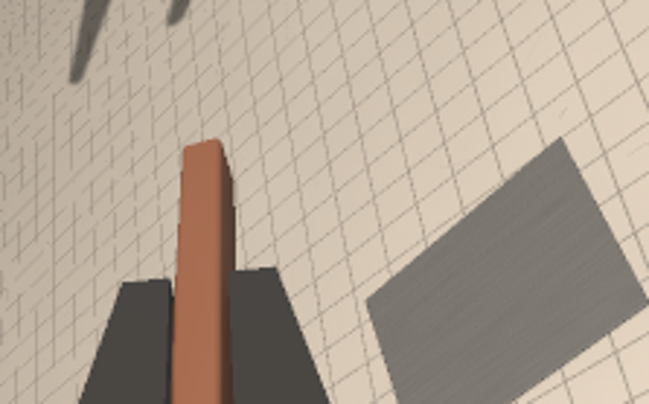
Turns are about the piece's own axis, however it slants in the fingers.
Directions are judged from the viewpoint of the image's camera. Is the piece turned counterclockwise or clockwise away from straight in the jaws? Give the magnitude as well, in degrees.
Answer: counterclockwise, 10°
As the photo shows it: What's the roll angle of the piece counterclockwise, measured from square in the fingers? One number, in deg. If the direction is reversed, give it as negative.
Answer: 10
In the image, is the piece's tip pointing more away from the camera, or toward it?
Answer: away
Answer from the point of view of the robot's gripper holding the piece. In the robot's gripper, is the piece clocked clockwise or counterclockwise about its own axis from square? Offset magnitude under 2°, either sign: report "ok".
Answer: counterclockwise
